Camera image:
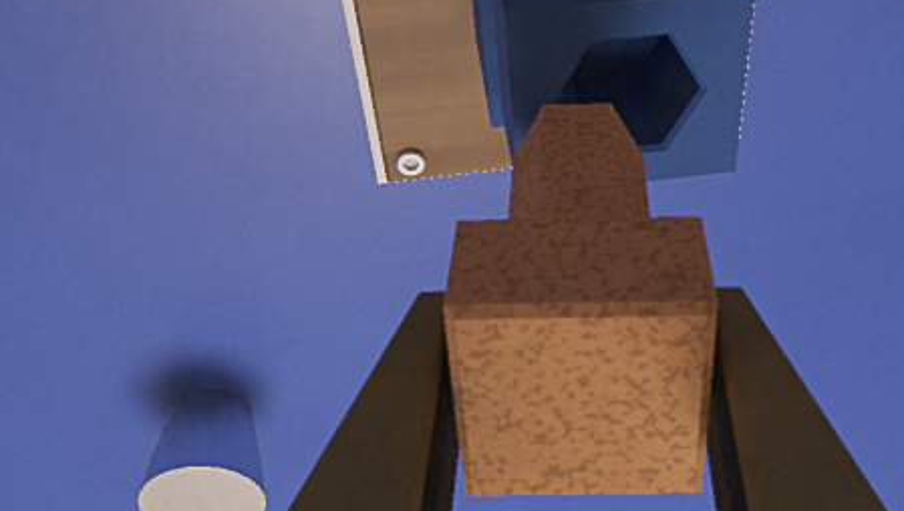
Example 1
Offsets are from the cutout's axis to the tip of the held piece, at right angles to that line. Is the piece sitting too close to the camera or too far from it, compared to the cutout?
Too far
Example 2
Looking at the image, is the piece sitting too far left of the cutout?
Yes
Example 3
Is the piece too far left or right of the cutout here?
left
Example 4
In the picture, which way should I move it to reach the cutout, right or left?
right
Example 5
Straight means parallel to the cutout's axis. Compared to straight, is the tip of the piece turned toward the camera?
No
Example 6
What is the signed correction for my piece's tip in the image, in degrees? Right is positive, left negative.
-6°
